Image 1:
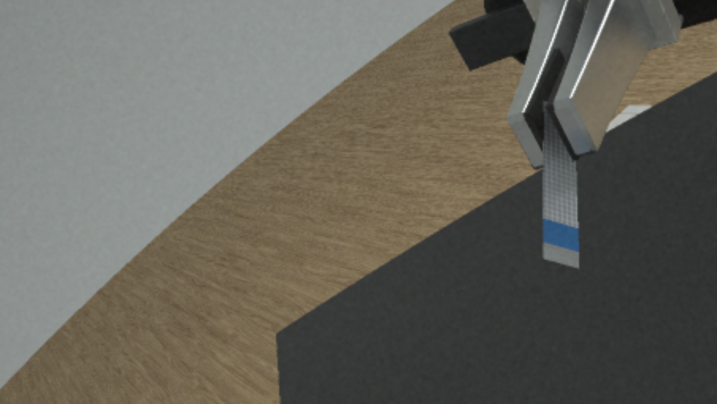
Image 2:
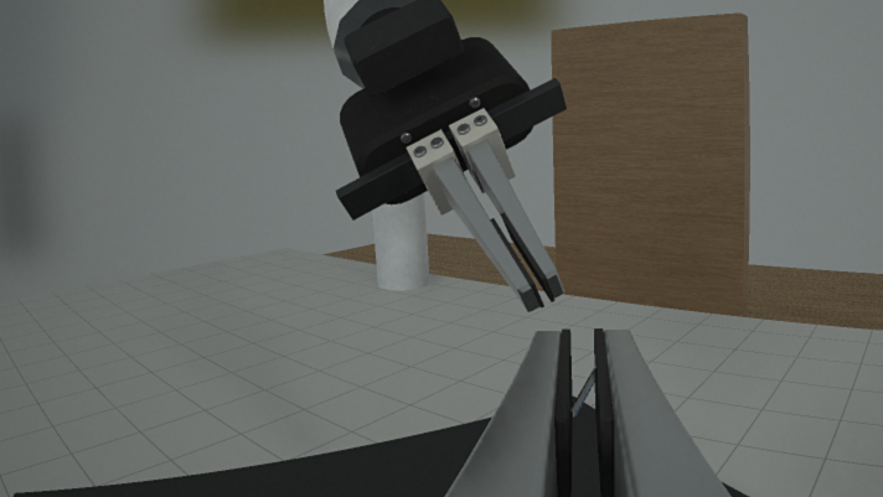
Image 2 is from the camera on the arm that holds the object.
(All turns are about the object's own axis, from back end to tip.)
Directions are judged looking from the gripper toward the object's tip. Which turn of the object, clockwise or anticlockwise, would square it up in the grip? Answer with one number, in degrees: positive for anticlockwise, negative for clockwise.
30

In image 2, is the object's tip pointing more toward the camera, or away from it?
Away

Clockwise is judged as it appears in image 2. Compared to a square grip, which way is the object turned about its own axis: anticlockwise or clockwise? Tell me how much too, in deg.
Clockwise, 30 deg

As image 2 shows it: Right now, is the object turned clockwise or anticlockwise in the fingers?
Clockwise

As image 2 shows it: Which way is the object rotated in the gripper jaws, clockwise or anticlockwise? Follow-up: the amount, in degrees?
Clockwise, 30 deg
